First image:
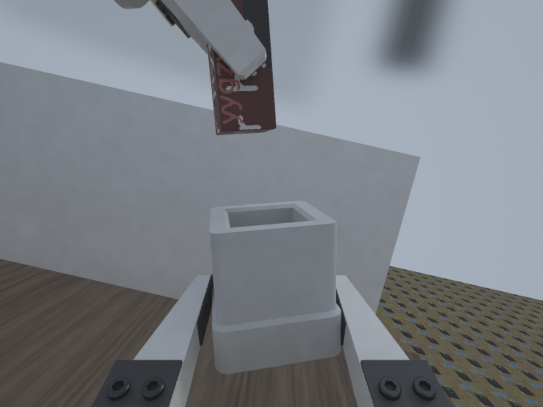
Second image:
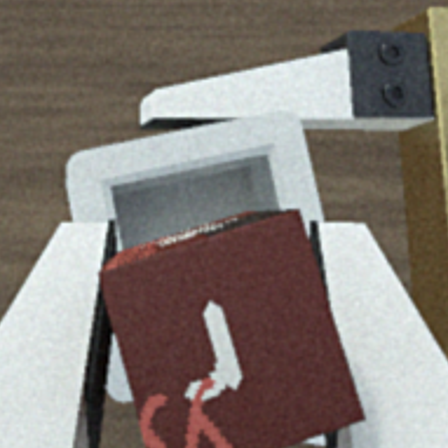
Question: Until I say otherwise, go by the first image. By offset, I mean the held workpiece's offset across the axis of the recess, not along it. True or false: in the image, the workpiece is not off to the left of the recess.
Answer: False
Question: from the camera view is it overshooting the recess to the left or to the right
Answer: to the left
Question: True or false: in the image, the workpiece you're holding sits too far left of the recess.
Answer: True
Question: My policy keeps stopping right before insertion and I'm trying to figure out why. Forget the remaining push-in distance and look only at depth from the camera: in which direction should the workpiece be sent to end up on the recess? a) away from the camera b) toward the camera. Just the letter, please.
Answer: b
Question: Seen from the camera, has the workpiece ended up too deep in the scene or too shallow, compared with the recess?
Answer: Too deep
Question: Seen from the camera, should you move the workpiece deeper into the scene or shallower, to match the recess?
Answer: Shallower
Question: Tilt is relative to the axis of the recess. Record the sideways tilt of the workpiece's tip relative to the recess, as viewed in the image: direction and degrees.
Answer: Right, 1.8°
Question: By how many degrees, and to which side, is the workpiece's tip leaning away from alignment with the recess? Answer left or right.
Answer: 1.8 degrees, right
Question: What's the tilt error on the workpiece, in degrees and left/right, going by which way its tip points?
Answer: 1.8° right
